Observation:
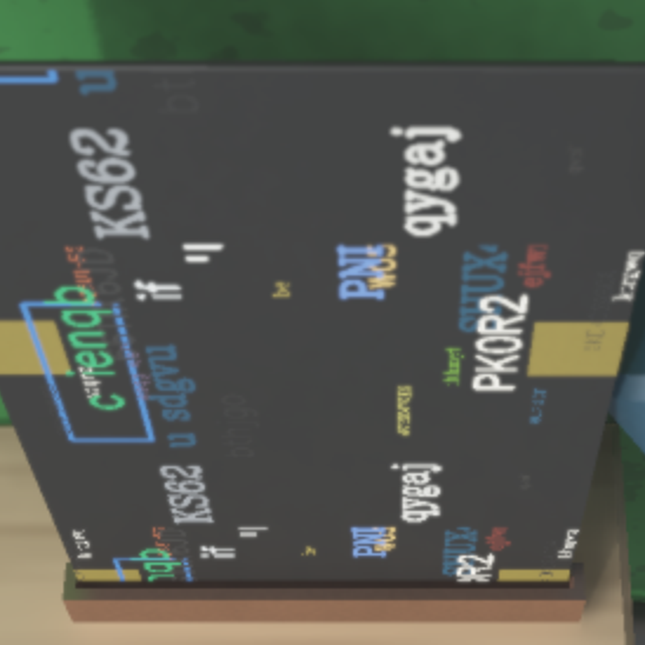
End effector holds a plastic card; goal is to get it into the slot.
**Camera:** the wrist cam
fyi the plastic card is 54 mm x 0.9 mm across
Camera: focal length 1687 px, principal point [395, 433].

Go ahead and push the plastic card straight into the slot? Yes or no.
Yes. It's lined up and straight, so slide it straight in.

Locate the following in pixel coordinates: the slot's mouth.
[324, 581]

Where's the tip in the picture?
[323, 577]

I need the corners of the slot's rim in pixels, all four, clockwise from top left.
[81, 573], [567, 573], [568, 589], [80, 589]

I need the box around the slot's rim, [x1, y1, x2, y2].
[80, 573, 568, 589]

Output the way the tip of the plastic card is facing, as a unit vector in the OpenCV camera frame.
[0.00, 0.47, 0.88]

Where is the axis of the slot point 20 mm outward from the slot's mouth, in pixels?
[317, 504]

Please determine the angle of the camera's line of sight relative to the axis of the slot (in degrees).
23

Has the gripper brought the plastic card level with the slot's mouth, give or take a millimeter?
yes

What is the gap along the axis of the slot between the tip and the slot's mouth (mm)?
0.2

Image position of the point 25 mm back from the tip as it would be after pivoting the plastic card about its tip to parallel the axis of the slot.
[313, 477]

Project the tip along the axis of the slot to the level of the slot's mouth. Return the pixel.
[323, 578]
